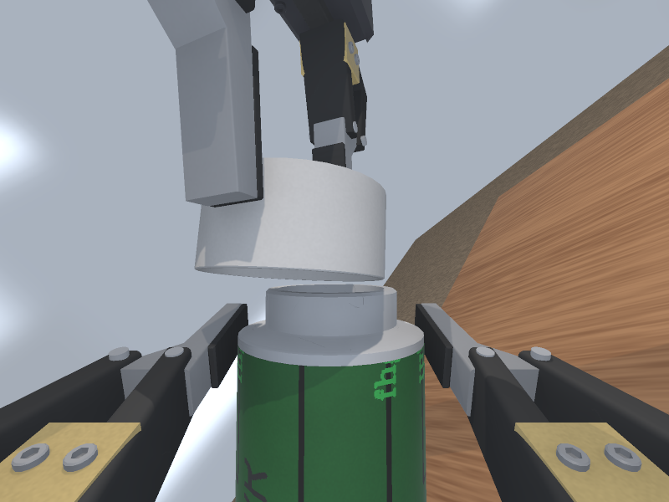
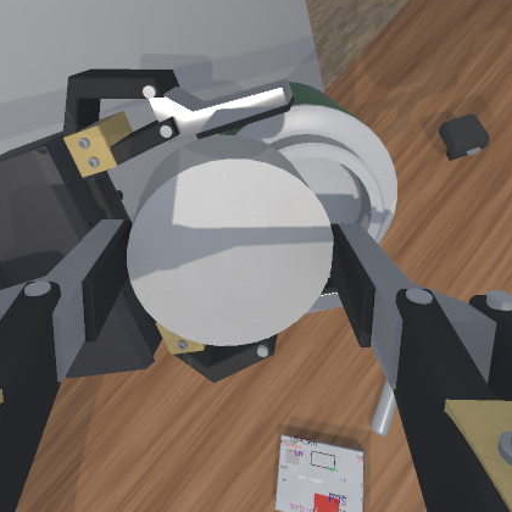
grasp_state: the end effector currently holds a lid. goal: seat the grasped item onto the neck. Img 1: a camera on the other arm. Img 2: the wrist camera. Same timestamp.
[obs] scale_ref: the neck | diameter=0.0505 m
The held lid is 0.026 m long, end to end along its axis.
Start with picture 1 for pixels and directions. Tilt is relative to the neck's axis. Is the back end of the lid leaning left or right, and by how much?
Right, 3°
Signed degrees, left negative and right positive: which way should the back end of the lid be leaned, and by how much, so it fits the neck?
-3°
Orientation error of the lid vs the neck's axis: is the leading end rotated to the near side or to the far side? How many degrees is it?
Near side, 5°
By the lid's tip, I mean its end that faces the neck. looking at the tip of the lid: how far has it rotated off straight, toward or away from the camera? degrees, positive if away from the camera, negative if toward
-5°
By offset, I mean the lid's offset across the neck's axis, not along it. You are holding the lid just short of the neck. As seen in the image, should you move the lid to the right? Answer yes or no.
Yes
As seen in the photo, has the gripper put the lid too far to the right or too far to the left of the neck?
It has put it too far to the left.
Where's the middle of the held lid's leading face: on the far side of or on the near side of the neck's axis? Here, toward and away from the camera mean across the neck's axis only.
Near side
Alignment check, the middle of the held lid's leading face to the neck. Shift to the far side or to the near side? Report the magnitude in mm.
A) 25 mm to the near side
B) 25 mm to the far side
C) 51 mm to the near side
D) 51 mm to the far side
B
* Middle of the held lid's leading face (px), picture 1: (293, 275)
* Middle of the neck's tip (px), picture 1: (331, 287)
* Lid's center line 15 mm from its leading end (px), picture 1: (296, 228)
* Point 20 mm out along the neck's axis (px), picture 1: (331, 237)
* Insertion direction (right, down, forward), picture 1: [0.00, 1.00, -0.05]
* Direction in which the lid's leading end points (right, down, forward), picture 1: [-0.04, 0.99, -0.14]
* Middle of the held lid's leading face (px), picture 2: (225, 218)
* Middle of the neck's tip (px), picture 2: (309, 215)
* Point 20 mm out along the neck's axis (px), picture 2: (320, 243)
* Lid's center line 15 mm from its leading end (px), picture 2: (229, 239)
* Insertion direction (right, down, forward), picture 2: [0.01, -0.26, 0.97]
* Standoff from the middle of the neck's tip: 6 mm
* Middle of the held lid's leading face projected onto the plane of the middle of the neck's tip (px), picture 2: (225, 211)
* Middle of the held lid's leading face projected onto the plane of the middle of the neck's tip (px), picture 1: (292, 294)
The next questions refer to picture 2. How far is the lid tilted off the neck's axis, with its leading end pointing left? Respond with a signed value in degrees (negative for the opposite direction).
6
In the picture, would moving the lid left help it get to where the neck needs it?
No
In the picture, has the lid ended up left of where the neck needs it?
Yes
